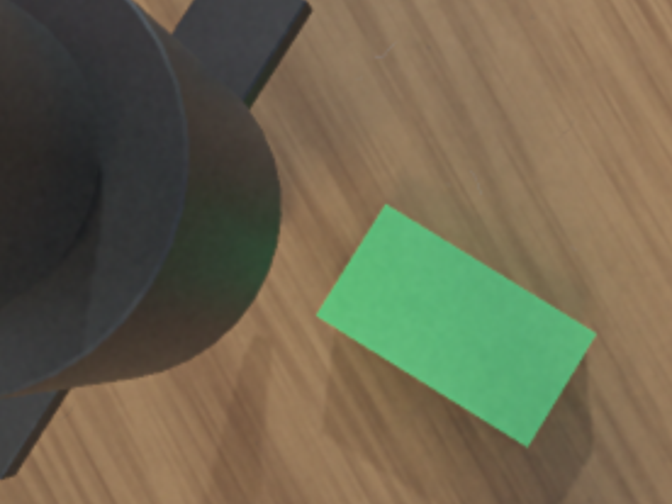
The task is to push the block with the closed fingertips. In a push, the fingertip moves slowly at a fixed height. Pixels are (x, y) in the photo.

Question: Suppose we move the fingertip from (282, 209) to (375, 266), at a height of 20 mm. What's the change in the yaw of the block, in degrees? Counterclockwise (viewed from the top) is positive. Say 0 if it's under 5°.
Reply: 0
